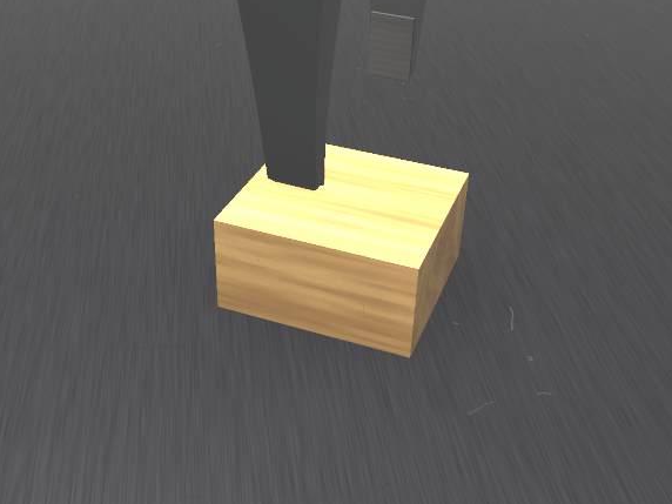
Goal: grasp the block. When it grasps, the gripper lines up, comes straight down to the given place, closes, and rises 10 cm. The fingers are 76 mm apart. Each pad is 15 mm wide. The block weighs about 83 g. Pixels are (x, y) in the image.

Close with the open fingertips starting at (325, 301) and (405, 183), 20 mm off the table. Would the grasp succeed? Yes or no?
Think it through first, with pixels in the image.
Way in: clear.
The fingers overlap it by 14 mm from their tips.
Width at the pads: 60 mm
Once gripped, the pads press on it head-on.
Weight: about 83 g
Center of mass: (345, 238), 9 mm horizontally from the middle of where it's gripped
The pads can hold that.
Answer: Yes
